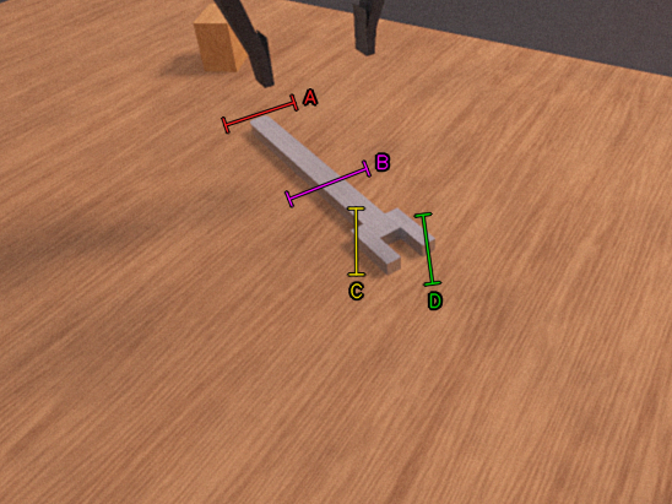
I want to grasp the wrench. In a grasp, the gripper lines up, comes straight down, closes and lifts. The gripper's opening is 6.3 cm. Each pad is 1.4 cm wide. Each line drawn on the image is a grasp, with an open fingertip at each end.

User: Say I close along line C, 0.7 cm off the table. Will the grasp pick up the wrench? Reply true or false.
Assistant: false
